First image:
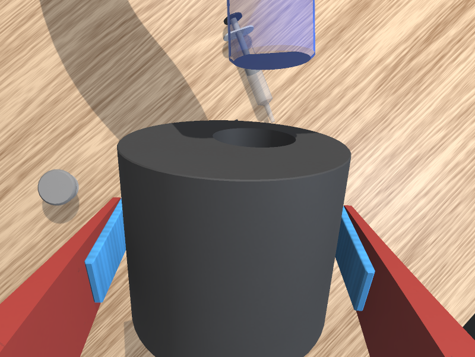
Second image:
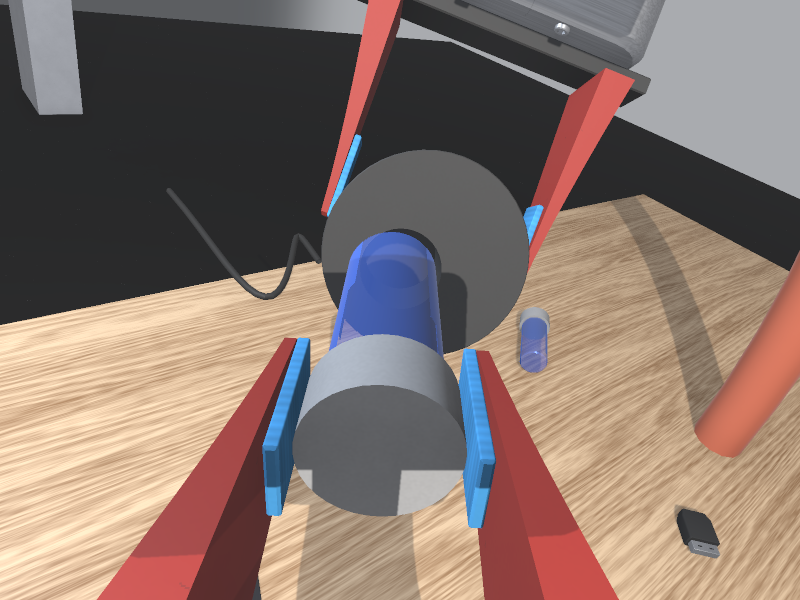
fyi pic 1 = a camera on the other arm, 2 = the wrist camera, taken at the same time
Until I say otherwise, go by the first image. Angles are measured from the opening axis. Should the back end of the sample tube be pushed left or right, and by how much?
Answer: Right, 5.1°
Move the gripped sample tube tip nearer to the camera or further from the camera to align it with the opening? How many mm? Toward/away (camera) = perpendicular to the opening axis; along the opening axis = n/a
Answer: Further, 2.1 mm
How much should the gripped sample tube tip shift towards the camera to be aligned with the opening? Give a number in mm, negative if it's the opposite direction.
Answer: -2.1
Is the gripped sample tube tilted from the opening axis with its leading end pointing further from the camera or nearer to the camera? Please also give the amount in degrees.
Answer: Nearer, 14.2 degrees
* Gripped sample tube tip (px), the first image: (271, 61)
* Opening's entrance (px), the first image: (254, 136)
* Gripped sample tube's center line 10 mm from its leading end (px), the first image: (270, 24)
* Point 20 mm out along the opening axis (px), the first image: (257, 69)
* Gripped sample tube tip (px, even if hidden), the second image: (392, 271)
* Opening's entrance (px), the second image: (400, 269)
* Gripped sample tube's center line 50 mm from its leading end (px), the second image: (384, 378)
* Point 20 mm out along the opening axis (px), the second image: (401, 281)
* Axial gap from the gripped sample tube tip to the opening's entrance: 22.5 mm
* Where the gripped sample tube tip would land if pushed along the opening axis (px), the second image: (392, 258)
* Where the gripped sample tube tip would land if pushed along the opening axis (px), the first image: (266, 138)
